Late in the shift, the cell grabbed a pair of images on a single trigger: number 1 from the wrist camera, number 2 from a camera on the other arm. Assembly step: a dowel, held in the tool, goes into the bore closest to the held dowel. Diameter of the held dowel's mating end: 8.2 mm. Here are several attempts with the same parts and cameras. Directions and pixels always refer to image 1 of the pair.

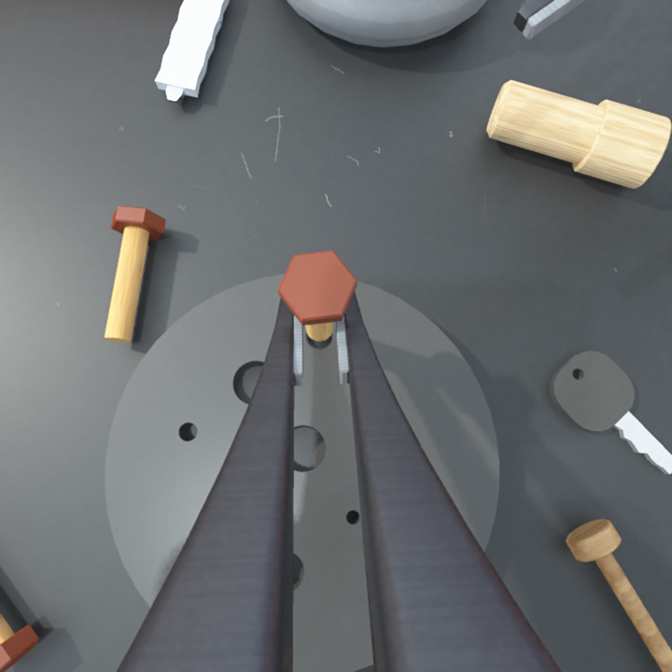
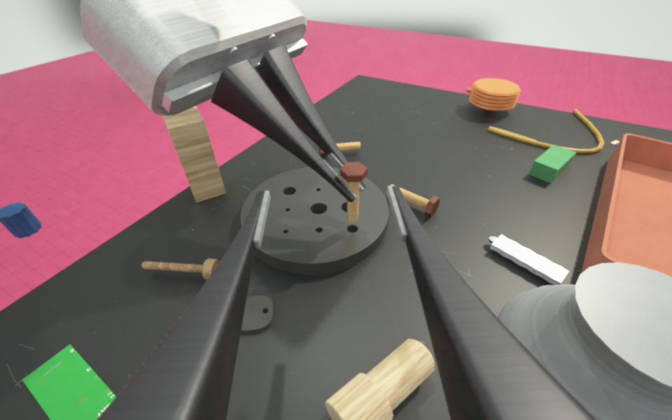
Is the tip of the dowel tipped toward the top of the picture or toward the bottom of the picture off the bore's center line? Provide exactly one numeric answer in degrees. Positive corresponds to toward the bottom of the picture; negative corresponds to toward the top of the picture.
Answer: 0
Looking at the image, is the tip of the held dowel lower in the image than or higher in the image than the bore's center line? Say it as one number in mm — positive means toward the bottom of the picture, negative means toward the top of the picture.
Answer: 0
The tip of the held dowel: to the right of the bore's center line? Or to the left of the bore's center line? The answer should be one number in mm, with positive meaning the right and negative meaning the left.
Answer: 0
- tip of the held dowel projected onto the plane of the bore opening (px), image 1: [319, 335]
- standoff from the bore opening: 11 mm

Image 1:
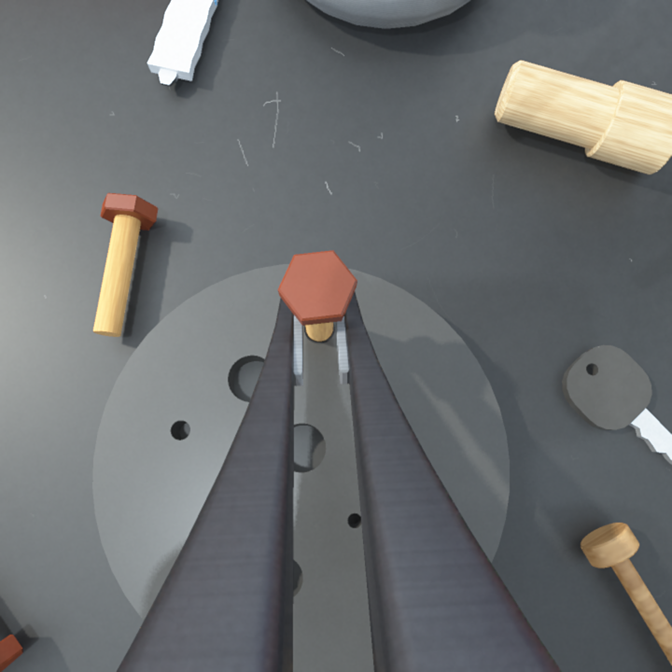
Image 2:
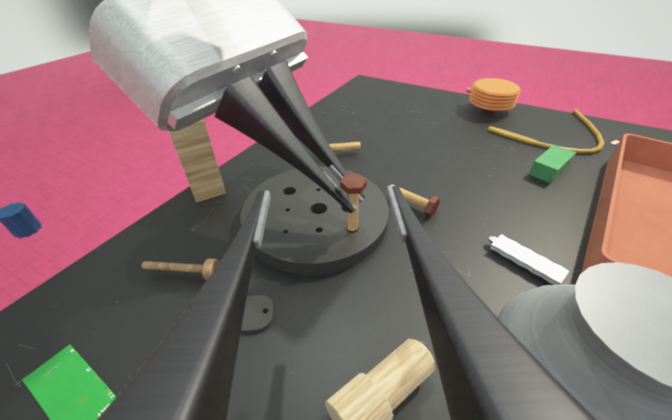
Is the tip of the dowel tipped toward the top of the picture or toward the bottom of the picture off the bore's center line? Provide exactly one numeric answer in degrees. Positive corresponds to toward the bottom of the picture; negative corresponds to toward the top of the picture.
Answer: 0
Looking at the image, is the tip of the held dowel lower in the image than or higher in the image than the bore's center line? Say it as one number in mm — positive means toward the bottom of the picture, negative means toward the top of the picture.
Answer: 0
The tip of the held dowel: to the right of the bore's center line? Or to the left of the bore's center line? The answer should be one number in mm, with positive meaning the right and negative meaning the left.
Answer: 0
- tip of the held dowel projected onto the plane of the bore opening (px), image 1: [319, 328]
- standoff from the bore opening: 1 mm

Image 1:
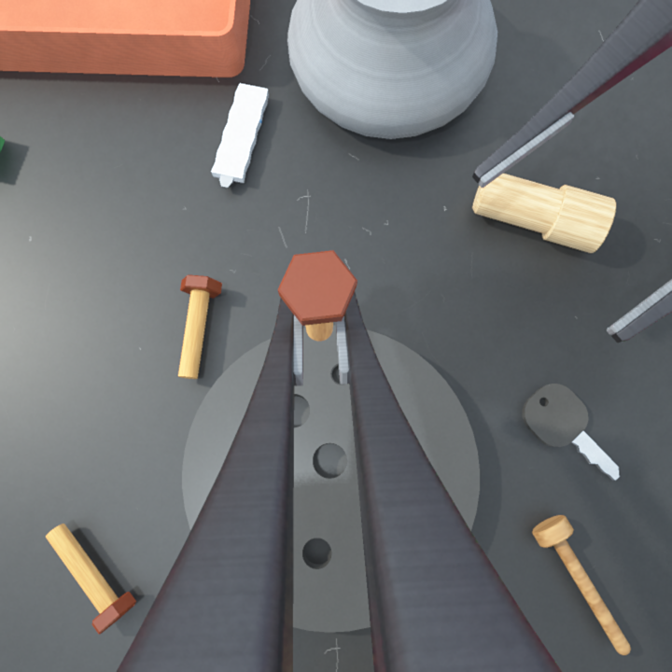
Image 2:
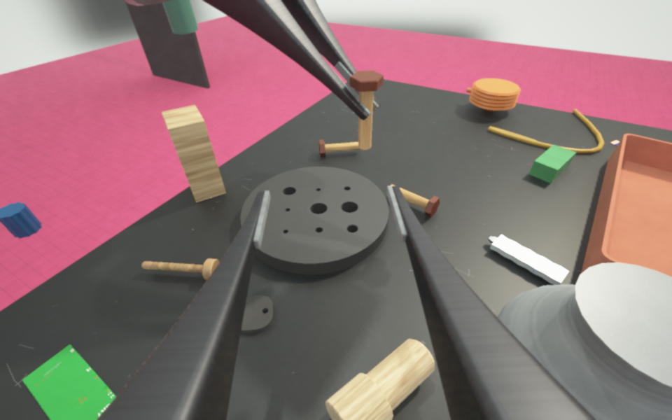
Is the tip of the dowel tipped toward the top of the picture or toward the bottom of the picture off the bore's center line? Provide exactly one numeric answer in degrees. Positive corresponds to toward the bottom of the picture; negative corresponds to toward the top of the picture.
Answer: 0
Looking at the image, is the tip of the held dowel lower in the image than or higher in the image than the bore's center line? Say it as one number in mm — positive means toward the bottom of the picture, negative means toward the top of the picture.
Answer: -4
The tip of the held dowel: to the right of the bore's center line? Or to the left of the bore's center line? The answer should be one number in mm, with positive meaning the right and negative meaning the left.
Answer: -6
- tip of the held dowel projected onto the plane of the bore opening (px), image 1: [326, 364]
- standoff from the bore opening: 70 mm

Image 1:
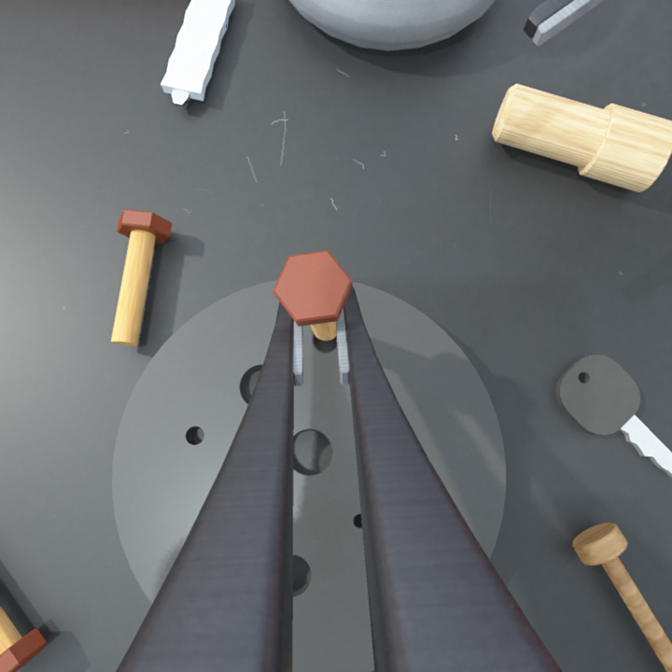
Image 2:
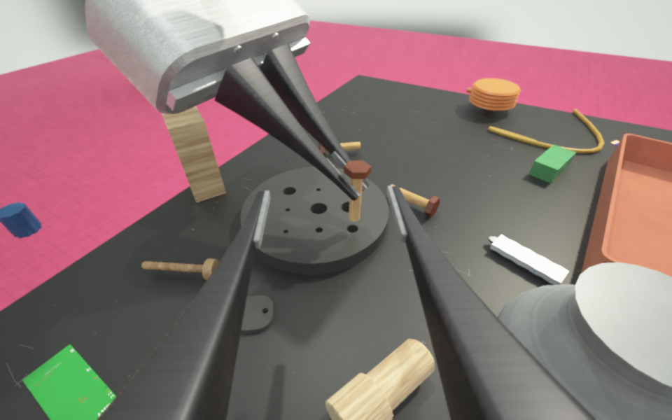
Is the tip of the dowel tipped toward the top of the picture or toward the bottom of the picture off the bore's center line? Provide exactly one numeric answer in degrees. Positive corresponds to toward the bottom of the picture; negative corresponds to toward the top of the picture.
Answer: 0
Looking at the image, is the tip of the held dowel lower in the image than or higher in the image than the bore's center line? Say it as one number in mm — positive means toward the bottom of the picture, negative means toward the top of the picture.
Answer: -1
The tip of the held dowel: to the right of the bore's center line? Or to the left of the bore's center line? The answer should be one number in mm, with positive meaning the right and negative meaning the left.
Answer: 0
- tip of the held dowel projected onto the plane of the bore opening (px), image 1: [326, 335]
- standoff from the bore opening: 11 mm

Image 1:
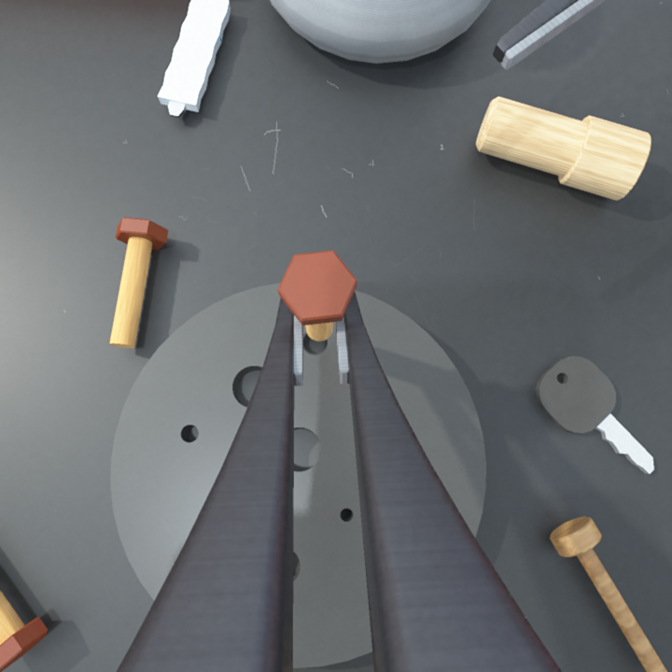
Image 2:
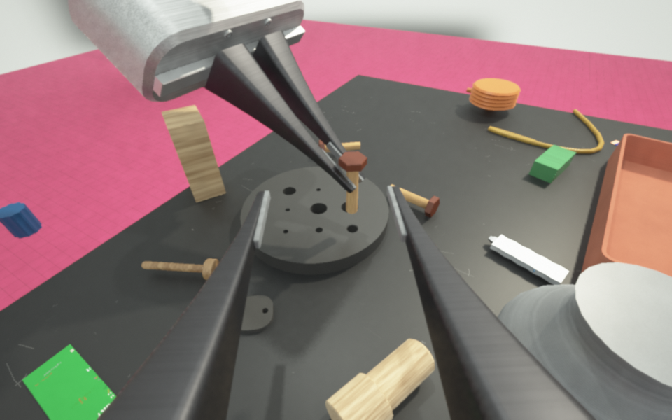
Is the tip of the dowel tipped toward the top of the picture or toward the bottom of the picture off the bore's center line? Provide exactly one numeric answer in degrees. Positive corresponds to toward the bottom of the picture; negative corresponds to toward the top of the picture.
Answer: 0
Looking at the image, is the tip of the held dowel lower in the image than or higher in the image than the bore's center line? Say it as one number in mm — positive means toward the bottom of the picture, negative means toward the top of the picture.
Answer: 0
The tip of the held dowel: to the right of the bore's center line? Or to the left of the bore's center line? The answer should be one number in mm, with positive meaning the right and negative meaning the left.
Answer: 2
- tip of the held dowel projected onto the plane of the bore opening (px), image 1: [320, 341]
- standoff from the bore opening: 20 mm

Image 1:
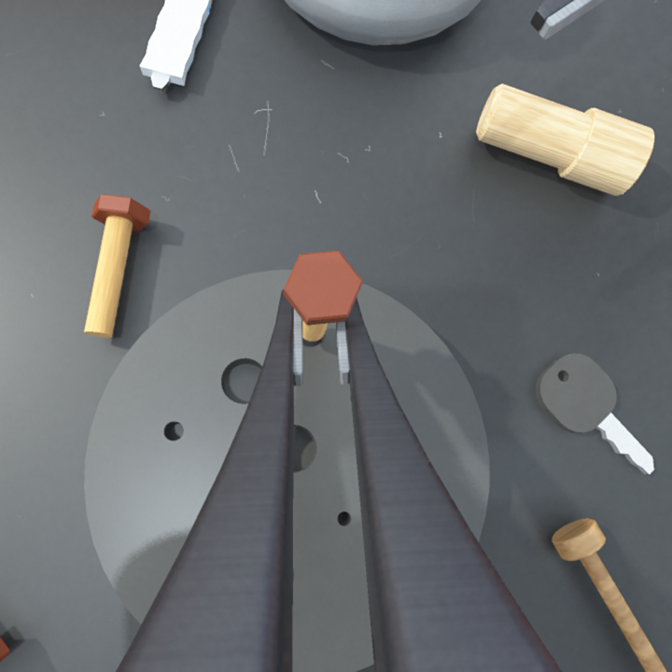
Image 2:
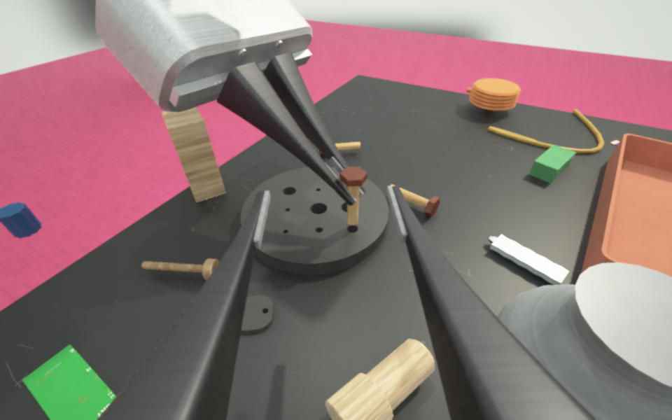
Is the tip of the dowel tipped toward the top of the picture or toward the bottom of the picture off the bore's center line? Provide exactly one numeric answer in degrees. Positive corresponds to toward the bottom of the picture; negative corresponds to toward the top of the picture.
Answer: 0
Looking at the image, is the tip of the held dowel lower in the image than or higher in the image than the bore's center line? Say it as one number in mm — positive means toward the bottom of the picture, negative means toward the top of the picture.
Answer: 0
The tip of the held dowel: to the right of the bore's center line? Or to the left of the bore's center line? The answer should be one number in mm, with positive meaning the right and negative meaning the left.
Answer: 0
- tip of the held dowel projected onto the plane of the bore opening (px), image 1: [310, 333]
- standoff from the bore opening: 7 mm
